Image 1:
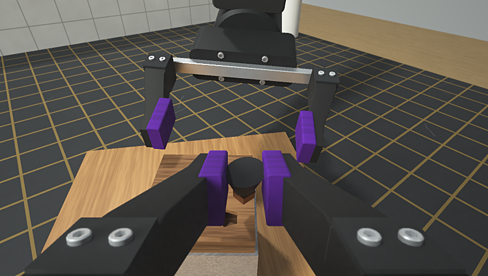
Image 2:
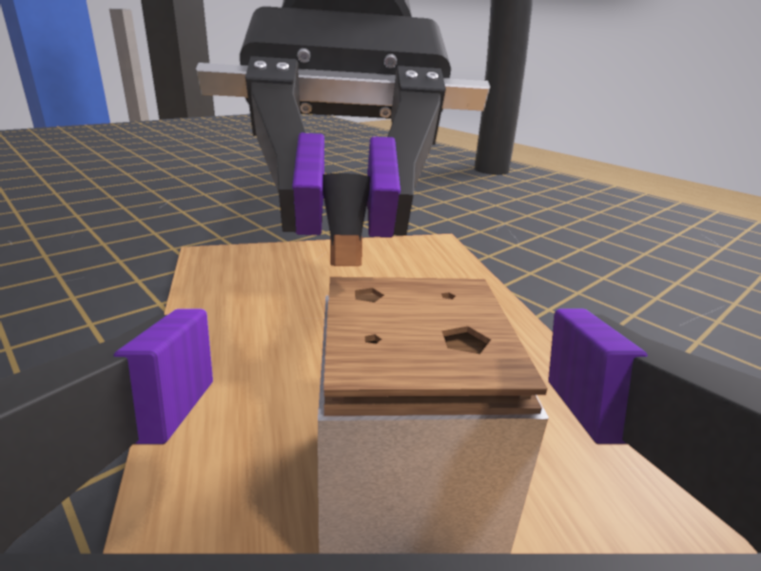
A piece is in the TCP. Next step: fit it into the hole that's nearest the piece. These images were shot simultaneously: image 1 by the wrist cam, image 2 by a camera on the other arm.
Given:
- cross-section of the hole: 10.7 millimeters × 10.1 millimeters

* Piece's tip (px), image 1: (244, 194)
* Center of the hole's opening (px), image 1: (228, 217)
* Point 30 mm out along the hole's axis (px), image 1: (226, 173)
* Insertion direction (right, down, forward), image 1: [-0.01, 0.81, 0.59]
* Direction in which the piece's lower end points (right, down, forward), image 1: [-0.02, 0.50, 0.87]
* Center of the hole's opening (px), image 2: (368, 294)
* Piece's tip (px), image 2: (345, 266)
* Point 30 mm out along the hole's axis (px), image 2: (372, 209)
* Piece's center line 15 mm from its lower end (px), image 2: (346, 218)
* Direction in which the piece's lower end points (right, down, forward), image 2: [-0.01, 1.00, 0.06]
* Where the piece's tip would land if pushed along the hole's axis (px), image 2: (345, 300)
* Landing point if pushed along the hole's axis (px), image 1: (243, 211)
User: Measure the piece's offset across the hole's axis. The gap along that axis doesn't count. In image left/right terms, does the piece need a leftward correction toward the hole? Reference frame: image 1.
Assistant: Yes
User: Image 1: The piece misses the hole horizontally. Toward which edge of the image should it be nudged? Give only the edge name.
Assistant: left
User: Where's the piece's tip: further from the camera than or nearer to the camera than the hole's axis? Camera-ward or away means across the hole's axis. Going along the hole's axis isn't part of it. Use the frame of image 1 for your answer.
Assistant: Further
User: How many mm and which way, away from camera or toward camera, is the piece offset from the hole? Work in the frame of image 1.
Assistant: 4 mm away from the camera.
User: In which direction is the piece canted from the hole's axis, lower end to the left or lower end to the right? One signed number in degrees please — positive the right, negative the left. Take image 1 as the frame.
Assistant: 0
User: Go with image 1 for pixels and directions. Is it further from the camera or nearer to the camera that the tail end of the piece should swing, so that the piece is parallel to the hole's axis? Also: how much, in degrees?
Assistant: 24° further
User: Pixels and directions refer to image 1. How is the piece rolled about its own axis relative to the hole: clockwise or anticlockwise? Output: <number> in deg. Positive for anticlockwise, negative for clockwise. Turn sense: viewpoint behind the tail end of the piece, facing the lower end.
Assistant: 15
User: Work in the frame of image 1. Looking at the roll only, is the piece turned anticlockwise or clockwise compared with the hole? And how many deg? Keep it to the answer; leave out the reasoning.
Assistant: 15° anticlockwise
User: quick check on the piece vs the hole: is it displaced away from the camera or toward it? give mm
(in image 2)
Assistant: toward the camera, 5 mm
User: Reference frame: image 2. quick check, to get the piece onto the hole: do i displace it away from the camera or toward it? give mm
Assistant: away from the camera, 5 mm
